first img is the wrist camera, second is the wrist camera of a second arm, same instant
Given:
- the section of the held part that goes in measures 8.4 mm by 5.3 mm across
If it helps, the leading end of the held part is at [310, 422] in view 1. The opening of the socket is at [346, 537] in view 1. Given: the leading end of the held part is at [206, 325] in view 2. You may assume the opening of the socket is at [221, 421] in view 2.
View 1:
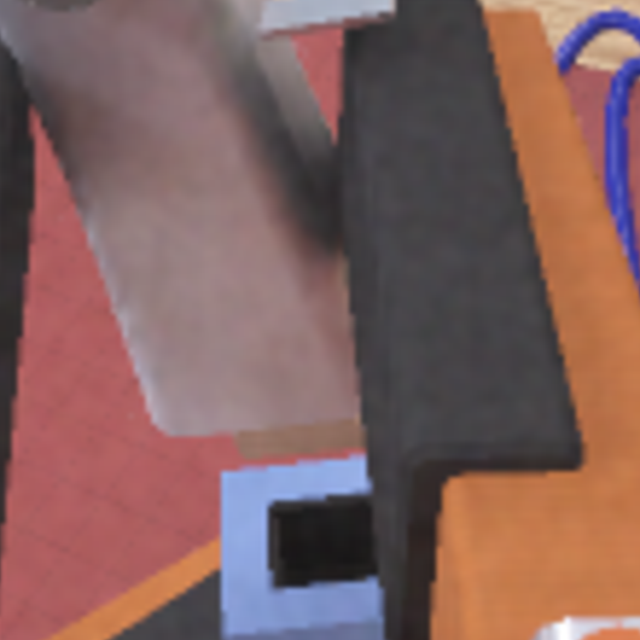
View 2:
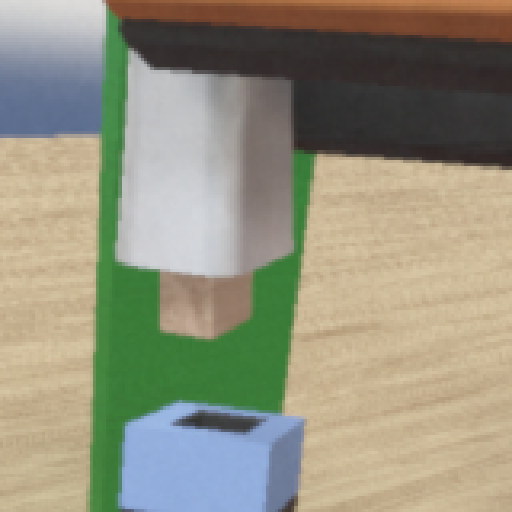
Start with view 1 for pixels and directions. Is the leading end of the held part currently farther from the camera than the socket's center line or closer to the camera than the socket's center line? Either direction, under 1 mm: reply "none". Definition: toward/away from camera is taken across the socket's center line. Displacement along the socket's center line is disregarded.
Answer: Farther
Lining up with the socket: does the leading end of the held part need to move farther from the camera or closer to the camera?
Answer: Closer
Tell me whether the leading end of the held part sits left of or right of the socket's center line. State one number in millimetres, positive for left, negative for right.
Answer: +1.3
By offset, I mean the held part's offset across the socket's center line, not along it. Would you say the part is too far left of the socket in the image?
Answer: Yes
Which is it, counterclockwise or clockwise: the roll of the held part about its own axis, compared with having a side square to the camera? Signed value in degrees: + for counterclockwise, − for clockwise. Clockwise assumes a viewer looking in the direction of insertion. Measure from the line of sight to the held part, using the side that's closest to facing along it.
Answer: -24
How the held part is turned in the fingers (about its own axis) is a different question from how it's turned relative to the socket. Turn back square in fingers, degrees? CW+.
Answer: -10°
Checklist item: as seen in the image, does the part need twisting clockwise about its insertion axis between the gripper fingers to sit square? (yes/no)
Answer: No
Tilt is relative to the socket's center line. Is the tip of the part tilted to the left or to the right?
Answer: The tip is tilted to the right.
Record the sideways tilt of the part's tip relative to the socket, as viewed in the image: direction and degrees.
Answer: Right, 11°
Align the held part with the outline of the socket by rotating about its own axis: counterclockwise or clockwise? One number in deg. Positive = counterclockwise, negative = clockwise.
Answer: +10
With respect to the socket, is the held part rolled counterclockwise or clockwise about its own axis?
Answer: Clockwise
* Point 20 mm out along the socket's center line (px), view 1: [318, 317]
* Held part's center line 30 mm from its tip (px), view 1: [162, 70]
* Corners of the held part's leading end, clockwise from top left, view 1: [257, 399], [373, 386], [366, 446], [247, 459]
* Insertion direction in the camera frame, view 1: [0.08, 0.85, 0.53]
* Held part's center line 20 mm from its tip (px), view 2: [212, 97]
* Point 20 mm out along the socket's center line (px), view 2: [238, 207]
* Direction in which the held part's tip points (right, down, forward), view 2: [-0.05, 0.91, 0.41]
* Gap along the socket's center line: 9.1 mm
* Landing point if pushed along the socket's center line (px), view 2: [198, 421]
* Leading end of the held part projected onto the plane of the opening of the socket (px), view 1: [323, 517]
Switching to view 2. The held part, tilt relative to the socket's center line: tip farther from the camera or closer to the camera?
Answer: Farther
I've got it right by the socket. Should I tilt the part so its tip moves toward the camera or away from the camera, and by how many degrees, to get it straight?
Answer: Tip toward the camera, 11°
